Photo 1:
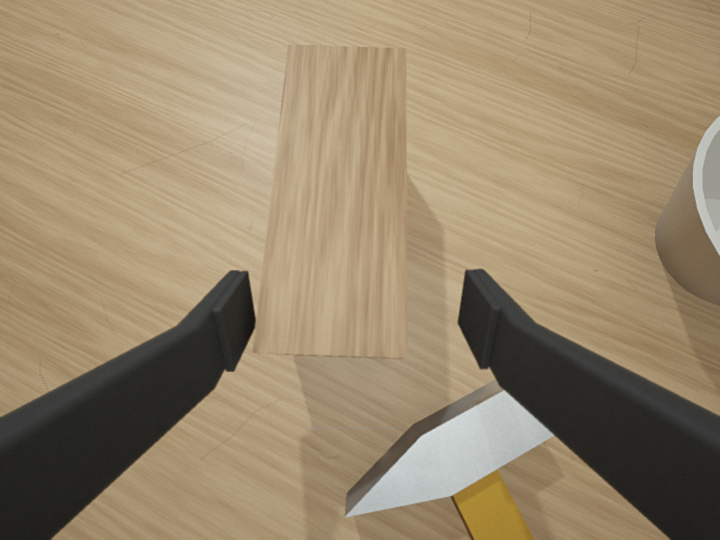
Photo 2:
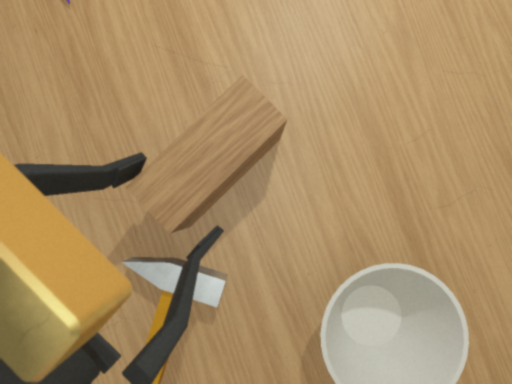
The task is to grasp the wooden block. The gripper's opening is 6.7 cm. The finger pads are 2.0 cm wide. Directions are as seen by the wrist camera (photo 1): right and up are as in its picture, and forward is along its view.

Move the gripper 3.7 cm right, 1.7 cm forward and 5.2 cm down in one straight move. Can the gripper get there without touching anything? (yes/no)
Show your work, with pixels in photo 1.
Path of the gripper's tip: (357, 297) to (455, 432)
Height above the table: 5.3 cm to 2.3 cm
After 0.7 cm, a finger hits the wooden block at (264, 353).
Answer: no

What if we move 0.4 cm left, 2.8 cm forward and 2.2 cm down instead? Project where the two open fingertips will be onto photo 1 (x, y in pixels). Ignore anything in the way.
(266, 346) and (429, 345)

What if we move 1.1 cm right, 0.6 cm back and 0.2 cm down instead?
(284, 305) and (503, 304)

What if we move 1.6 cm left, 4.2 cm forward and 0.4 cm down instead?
(248, 299) and (396, 298)

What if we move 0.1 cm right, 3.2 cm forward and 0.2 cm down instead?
(281, 296) and (440, 295)

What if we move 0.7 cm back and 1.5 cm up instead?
(245, 249) and (467, 248)

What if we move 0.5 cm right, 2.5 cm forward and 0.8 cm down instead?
(286, 312) and (454, 311)

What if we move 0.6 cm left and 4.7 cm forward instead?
(273, 289) and (416, 288)

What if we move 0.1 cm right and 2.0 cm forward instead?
(273, 293) and (448, 292)
